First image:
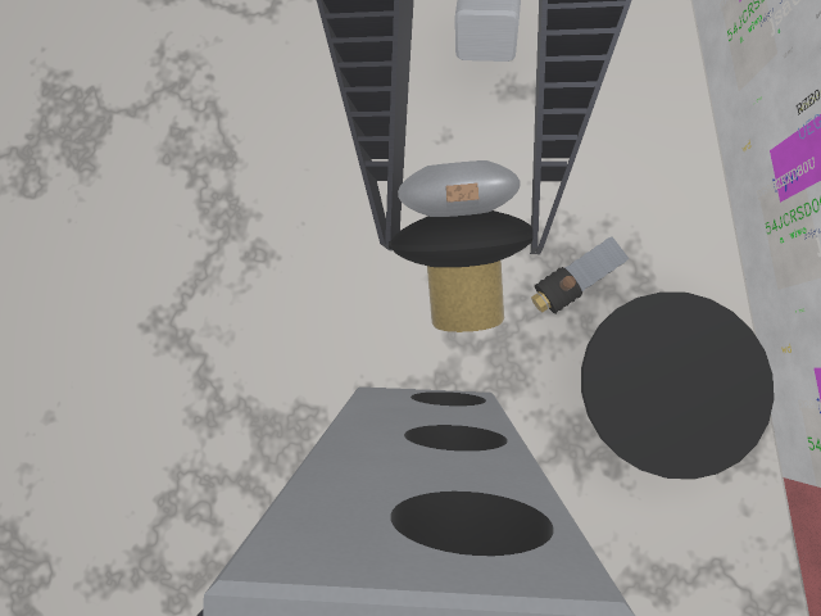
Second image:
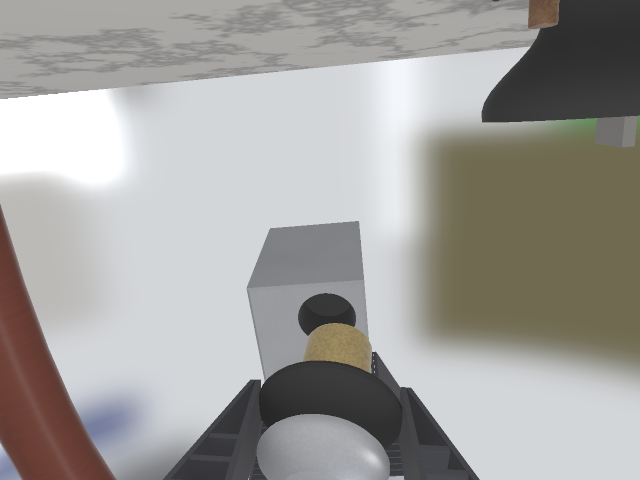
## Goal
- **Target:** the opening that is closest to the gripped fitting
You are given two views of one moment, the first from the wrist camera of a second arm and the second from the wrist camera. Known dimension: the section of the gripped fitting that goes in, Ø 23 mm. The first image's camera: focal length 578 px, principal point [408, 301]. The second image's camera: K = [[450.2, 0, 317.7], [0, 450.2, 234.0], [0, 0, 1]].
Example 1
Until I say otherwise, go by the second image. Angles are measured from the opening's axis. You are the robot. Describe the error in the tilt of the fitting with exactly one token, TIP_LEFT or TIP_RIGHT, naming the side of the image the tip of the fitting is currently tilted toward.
TIP_RIGHT
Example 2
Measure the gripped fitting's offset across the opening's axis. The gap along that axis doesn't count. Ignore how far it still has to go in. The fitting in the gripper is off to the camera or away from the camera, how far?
To the camera, 5 mm.
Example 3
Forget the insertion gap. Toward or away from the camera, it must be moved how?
Away from the camera
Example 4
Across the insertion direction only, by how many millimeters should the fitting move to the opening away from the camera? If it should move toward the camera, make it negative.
+5 mm
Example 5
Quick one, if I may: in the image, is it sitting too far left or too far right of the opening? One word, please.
right
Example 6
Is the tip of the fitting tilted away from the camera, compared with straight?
No
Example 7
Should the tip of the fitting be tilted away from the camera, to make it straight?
Yes
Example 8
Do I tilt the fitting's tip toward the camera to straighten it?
No.
